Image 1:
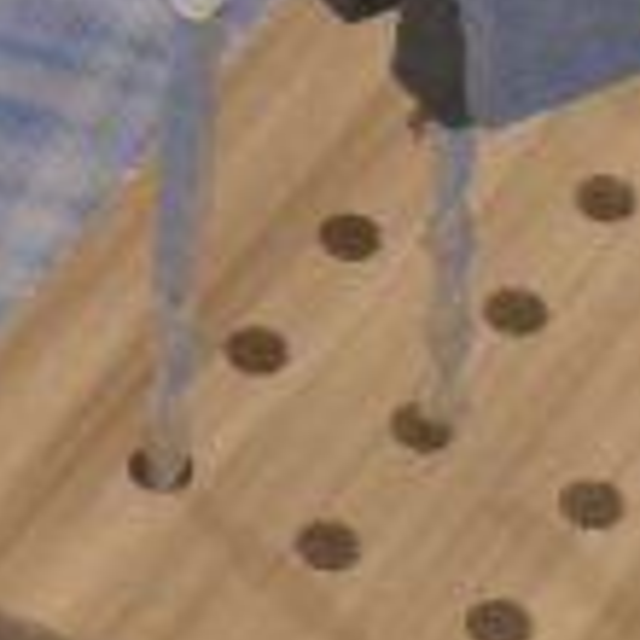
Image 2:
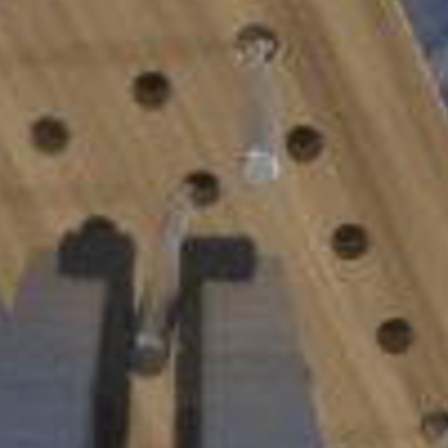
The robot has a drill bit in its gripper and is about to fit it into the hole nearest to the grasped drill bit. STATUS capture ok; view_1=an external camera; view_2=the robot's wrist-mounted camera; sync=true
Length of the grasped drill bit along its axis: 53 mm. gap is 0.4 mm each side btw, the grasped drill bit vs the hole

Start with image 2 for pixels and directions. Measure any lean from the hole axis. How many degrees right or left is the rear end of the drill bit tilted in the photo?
2° left.

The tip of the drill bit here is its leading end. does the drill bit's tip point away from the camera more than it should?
yes

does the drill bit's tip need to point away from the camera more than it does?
no

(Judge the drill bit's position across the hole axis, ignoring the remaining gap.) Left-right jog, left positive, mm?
-2 mm
